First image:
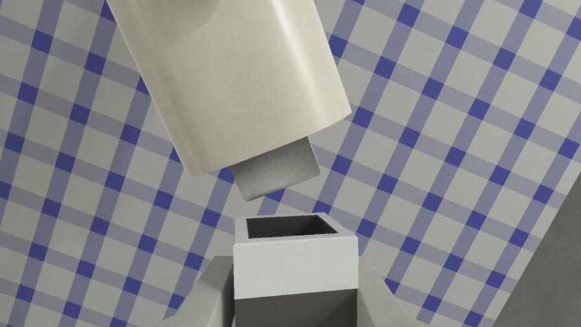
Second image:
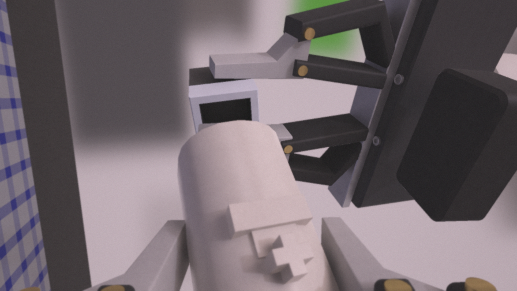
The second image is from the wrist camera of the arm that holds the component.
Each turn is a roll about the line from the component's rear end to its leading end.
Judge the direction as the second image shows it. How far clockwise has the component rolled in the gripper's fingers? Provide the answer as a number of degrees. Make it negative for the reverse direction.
14
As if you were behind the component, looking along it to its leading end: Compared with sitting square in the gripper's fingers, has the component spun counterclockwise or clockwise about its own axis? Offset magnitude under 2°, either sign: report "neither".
Clockwise
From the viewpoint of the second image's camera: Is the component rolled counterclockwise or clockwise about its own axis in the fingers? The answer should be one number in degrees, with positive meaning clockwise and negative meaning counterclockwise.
14
